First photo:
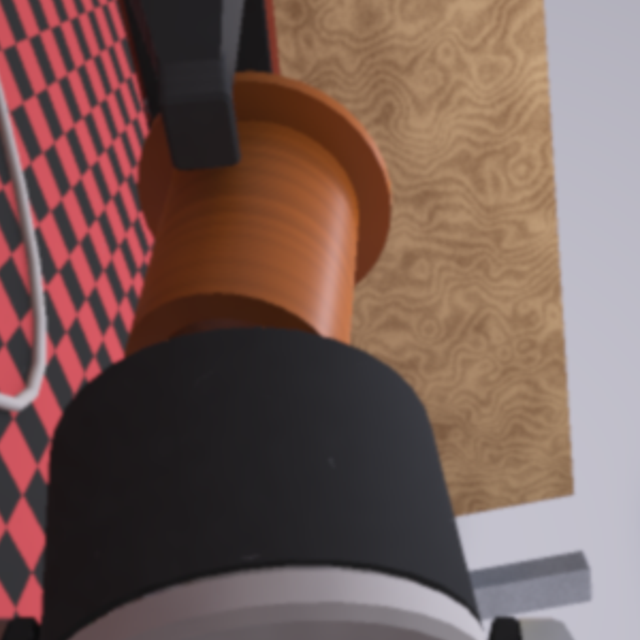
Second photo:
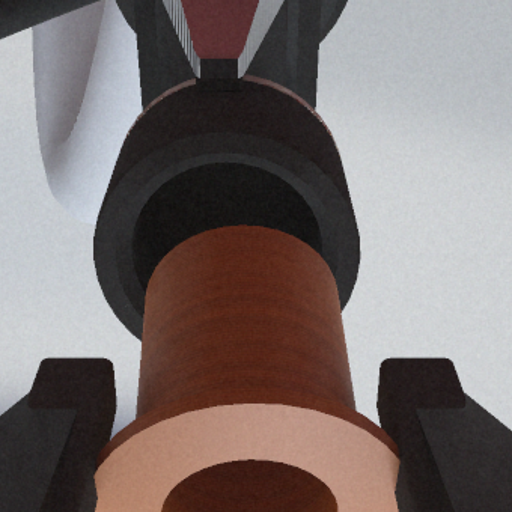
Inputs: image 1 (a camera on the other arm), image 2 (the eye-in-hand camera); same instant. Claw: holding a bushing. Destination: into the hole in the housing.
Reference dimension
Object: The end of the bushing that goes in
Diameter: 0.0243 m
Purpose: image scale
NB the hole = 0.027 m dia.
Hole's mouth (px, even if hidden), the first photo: (249, 468)
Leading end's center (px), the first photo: (236, 382)
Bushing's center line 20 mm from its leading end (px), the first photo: (256, 266)
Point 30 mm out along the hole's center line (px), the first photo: (228, 270)
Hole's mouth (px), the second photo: (226, 260)
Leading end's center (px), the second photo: (242, 305)
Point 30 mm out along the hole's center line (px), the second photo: (222, 377)
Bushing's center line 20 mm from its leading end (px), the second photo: (246, 420)
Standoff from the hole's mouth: 14 mm
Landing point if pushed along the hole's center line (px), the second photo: (242, 256)
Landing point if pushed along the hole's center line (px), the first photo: (246, 482)

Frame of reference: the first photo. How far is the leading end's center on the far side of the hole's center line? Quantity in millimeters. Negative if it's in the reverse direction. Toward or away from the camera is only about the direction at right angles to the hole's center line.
+2

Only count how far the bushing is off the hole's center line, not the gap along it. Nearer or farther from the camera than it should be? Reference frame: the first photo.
farther

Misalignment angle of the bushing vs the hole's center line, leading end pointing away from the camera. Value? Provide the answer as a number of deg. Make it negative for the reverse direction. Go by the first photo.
-1
